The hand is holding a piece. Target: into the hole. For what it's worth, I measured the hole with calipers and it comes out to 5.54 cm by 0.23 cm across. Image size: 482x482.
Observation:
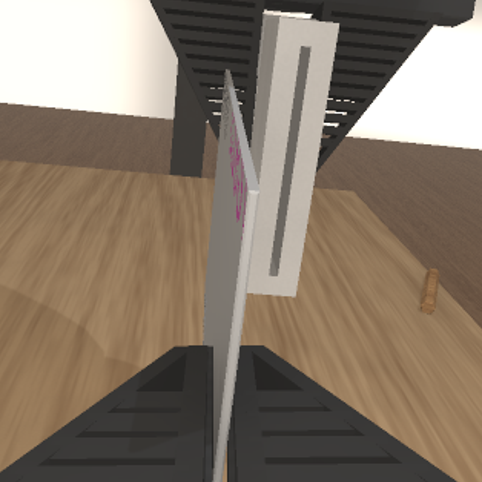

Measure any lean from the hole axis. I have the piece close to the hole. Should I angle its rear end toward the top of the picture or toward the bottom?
Top
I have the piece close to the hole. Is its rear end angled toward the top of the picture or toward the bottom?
Bottom
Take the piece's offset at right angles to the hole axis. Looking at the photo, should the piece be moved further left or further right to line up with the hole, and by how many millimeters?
Further right, 17.2 mm
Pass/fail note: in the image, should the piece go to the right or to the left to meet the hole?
To the right
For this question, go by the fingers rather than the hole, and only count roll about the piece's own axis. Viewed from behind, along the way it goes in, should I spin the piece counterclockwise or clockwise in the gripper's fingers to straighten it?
counterclockwise
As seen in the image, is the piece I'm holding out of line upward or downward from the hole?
downward
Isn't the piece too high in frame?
No
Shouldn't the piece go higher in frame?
Yes
